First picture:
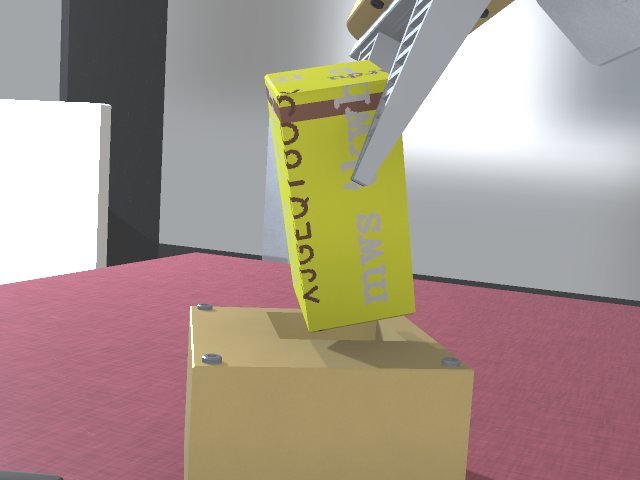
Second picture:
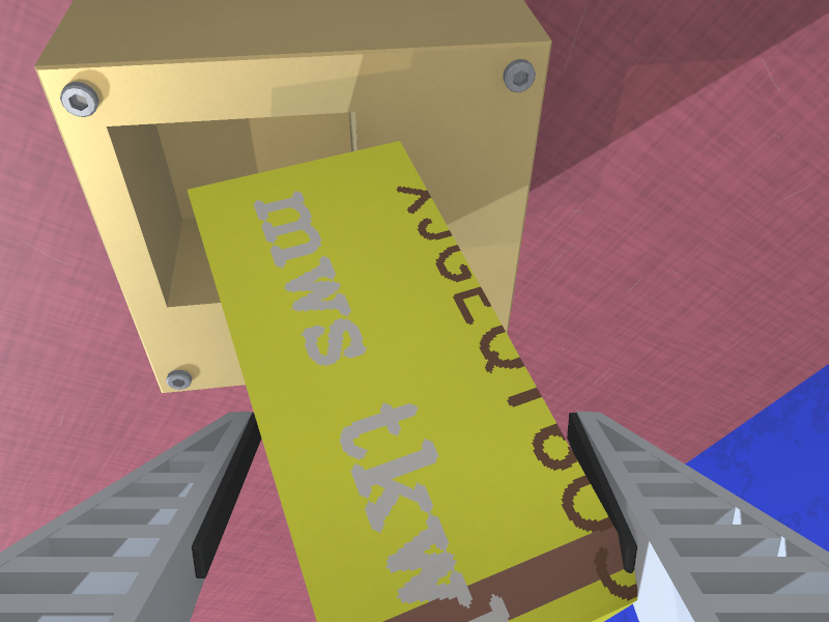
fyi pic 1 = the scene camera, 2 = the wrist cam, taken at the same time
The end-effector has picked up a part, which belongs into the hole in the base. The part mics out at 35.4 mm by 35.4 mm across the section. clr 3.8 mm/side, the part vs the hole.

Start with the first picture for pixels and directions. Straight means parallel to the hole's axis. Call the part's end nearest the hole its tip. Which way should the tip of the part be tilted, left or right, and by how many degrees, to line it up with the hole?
Left, 9 degrees
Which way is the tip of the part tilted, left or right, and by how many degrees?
Right, 9 degrees
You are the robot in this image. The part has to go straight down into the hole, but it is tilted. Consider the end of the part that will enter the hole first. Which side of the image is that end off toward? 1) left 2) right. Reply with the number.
2
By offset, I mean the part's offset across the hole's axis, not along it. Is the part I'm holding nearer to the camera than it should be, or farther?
It's nearer than it should be.
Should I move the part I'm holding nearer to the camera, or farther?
I should move it farther.
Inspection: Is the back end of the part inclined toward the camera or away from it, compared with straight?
The back end is inclined 17° toward the camera.
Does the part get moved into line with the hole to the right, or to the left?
left
